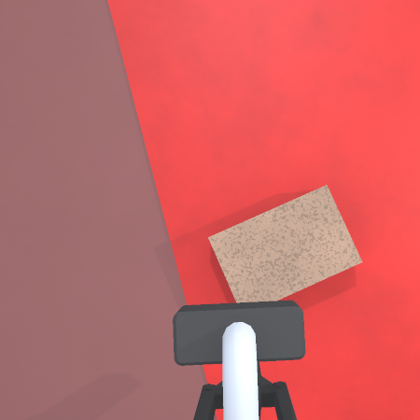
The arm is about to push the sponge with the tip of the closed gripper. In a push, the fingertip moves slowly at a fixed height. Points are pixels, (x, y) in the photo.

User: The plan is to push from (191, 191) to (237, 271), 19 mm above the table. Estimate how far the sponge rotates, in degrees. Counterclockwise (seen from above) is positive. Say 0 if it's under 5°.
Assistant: 34

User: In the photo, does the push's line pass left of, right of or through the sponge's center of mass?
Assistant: Left of it

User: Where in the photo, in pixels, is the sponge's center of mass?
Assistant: (283, 249)
